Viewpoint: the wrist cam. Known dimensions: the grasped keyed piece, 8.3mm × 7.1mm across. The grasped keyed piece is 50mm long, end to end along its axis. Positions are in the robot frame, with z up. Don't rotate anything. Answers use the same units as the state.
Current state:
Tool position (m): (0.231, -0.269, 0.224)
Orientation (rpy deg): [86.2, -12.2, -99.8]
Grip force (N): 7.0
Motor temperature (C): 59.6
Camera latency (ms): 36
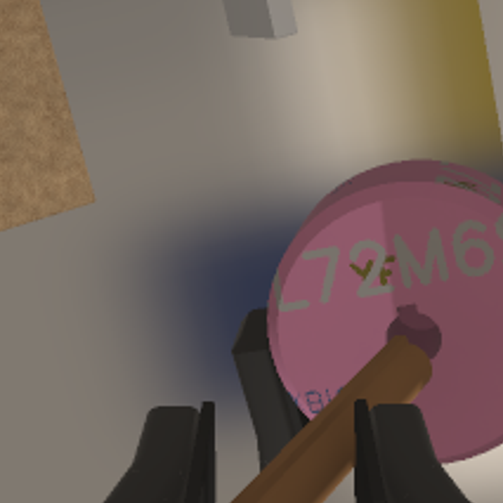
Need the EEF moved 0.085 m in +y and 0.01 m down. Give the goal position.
(0.231, -0.184, 0.214)
